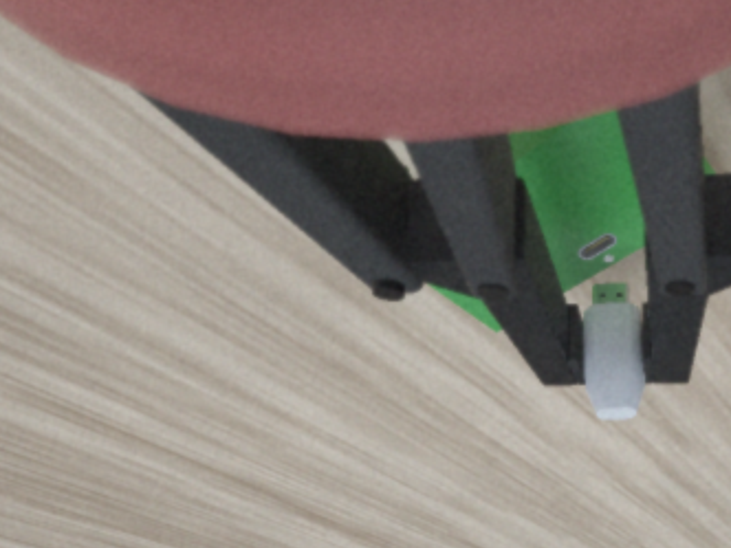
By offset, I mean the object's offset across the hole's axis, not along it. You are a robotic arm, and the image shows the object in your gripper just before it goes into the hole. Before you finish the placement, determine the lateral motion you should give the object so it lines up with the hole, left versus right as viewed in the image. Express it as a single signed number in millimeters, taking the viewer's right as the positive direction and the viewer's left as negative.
-2.0 mm
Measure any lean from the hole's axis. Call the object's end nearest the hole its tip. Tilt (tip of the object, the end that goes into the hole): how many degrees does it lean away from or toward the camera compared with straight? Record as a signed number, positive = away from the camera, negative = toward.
-7°
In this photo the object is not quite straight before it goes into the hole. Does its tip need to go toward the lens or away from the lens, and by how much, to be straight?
Away from the lens, 7°
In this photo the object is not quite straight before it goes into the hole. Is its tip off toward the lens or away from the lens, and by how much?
Toward the lens, 7°
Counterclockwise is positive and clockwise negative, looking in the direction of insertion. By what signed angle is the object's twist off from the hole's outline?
-33°
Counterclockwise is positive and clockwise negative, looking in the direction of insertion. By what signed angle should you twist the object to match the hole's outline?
+33°
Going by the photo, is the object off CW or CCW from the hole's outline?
It's off 33° CW.
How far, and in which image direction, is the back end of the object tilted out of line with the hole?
3° to the left
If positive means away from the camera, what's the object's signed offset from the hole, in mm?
+3.1 mm
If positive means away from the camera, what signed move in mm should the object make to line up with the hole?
-3.1 mm
